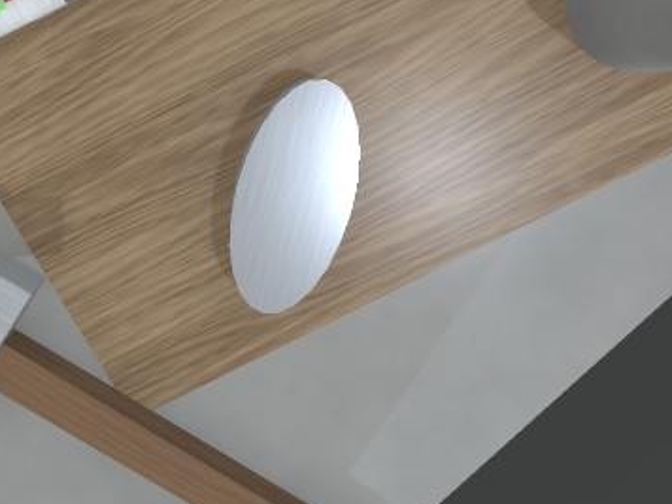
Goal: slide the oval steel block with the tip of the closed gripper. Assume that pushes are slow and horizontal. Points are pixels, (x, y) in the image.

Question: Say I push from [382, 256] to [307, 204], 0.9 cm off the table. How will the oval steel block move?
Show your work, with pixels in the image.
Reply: In the image, it goes mostly left.
The center of mass is at [291, 195].
The push's line passes through the center of mass.
Pushing left, through the center of mass, slides it with almost no turn.
Answer: It slides along with almost no turn.
